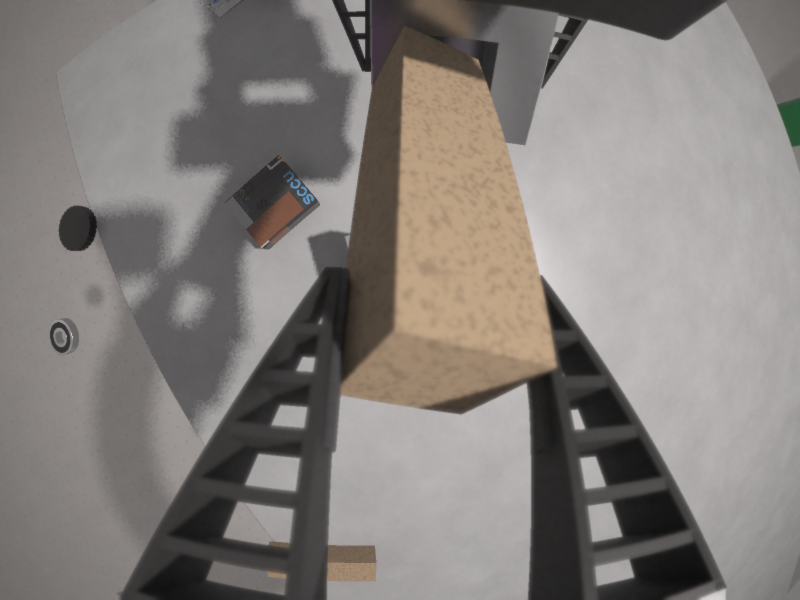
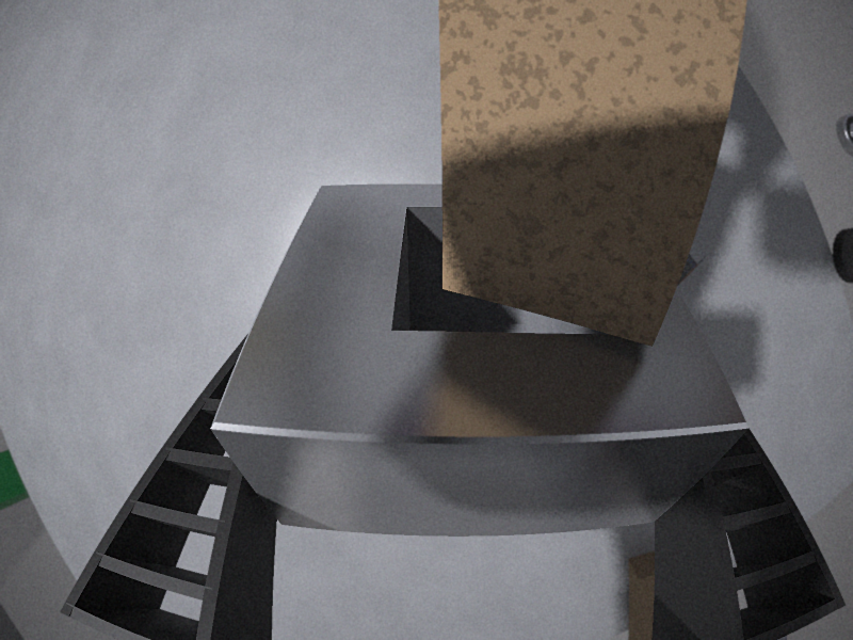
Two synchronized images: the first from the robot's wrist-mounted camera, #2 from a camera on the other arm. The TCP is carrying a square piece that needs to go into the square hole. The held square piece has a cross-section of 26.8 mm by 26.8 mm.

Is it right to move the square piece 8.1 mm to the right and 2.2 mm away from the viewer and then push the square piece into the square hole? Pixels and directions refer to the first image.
Not yet. Turn the square piece 23 degrees anticlockwise, as seen from its tail end. Then make that move, and guide it straight in.
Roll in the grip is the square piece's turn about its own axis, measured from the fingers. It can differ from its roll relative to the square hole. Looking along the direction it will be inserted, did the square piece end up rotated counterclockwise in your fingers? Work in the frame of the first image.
No
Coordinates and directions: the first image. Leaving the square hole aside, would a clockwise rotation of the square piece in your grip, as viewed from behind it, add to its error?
Yes
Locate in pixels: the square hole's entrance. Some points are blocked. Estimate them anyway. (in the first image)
(448, 77)
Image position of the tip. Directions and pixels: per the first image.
(423, 73)
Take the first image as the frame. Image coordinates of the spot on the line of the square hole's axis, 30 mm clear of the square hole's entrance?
(453, 119)
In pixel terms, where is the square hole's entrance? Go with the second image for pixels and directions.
(506, 258)
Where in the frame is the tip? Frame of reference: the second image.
(565, 260)
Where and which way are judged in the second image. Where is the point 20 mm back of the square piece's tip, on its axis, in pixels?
(586, 124)
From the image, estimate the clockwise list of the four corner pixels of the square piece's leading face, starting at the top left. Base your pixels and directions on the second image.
(502, 204), (653, 241), (652, 346), (442, 289)
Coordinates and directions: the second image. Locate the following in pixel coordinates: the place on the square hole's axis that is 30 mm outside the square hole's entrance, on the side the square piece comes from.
(530, 42)
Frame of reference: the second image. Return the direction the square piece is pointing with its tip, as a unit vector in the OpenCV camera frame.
[0.03, 0.74, 0.67]
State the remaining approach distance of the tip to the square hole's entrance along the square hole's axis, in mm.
0.8 mm
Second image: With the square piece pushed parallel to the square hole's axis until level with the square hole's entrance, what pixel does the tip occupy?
(563, 265)
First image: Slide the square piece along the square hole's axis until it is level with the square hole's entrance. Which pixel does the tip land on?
(423, 73)
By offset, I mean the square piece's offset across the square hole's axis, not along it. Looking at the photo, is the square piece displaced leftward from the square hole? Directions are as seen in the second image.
No
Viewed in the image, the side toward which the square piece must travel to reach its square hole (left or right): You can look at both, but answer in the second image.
Left
